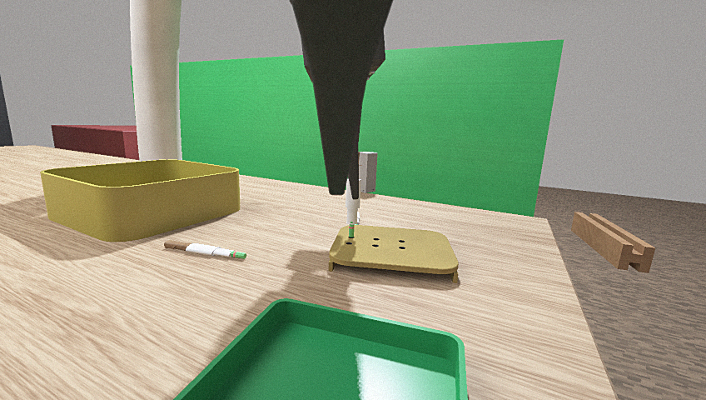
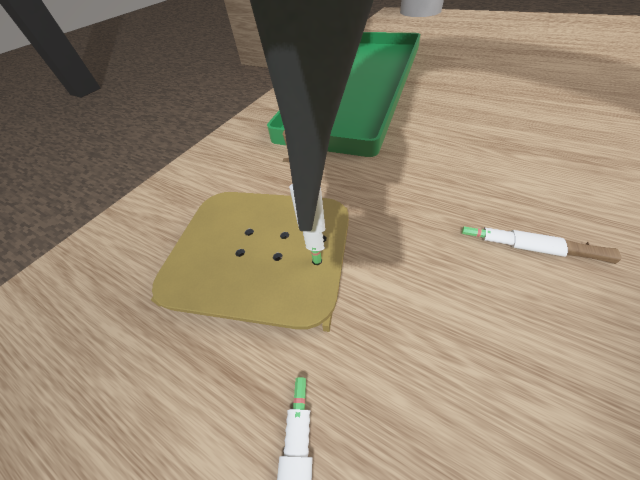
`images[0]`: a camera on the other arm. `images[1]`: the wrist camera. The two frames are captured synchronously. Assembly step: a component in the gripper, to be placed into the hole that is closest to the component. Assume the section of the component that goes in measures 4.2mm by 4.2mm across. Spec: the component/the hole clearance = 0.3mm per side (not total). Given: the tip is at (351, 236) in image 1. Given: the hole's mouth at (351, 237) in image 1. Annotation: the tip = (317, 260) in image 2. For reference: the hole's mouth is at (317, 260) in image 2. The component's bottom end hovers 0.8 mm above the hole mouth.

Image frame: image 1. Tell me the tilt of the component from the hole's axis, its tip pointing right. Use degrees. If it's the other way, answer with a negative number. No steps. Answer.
0

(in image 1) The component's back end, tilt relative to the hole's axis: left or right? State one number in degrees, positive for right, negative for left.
0

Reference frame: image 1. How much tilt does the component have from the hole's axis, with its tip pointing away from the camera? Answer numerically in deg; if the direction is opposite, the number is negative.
0
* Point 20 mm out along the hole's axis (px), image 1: (352, 214)
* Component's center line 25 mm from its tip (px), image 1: (352, 207)
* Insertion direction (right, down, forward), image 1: [-0.04, 0.97, 0.22]
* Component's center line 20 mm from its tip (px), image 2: (313, 235)
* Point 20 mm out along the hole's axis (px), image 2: (313, 236)
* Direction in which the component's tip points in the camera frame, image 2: [0.08, 0.63, 0.78]
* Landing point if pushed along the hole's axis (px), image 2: (317, 260)
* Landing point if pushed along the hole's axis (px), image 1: (351, 237)

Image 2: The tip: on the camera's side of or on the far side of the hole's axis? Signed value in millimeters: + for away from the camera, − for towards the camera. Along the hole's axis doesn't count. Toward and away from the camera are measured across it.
0

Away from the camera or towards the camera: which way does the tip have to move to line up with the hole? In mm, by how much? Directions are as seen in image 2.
0 mm
